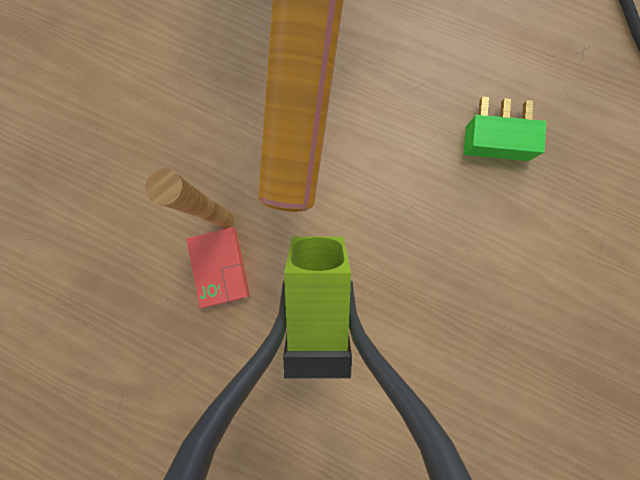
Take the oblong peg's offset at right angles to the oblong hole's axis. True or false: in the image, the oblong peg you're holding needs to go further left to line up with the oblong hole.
False
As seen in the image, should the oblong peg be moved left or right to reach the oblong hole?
Right
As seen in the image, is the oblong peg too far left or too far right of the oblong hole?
Too far left
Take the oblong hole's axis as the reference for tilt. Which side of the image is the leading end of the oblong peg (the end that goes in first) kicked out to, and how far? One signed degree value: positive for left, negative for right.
8°
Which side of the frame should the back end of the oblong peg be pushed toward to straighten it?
Left
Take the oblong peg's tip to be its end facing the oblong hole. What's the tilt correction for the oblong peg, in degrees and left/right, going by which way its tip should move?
8° right
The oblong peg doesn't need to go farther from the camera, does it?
No, it doesn't.
